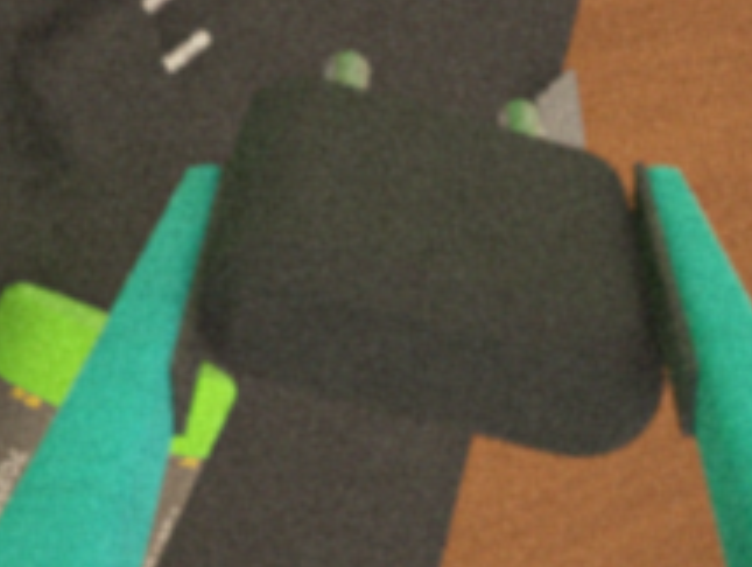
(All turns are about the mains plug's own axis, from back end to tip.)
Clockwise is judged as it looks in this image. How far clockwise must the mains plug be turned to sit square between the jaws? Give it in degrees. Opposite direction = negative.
-17

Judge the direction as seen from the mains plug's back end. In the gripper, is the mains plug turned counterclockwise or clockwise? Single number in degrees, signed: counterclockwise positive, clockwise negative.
-17

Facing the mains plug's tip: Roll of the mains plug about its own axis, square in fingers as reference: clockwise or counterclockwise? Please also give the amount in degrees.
17° counterclockwise
